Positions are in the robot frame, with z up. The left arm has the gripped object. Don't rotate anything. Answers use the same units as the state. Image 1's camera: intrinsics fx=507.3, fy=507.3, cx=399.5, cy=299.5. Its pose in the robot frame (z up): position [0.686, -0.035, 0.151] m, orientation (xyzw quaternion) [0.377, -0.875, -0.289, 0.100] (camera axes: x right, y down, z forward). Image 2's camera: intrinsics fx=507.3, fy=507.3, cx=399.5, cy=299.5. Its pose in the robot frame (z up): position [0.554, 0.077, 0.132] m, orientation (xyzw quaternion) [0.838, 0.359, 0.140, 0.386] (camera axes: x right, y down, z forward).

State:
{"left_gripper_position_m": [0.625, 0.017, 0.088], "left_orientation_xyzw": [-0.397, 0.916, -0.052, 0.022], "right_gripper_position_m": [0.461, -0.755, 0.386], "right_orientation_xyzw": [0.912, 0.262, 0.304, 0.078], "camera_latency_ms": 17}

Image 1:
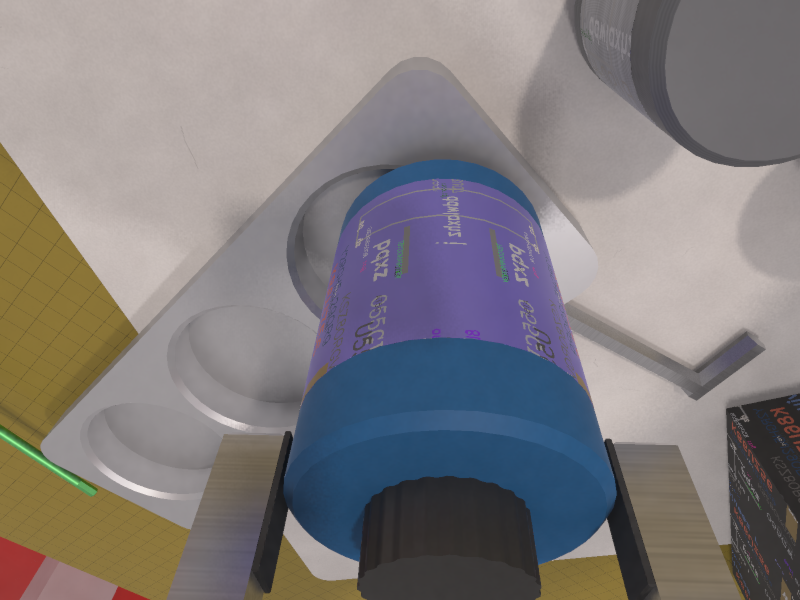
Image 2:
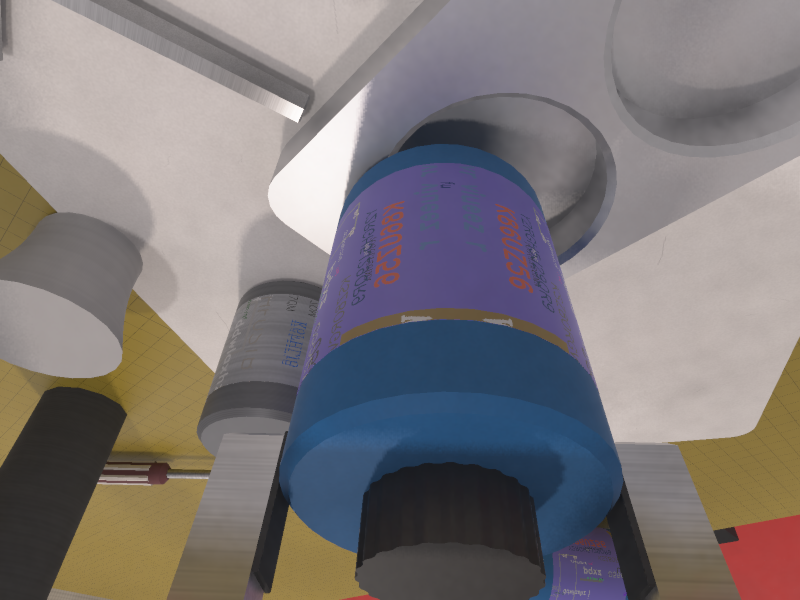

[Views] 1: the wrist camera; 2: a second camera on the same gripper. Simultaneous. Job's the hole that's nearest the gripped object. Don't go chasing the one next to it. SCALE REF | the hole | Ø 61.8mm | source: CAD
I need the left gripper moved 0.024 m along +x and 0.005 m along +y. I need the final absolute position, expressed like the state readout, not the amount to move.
[0.649, 0.022, 0.088]

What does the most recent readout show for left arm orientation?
[-0.397, 0.916, -0.052, 0.022]

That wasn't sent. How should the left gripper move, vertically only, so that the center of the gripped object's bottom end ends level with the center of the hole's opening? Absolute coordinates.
[0.625, 0.017, 0.085]
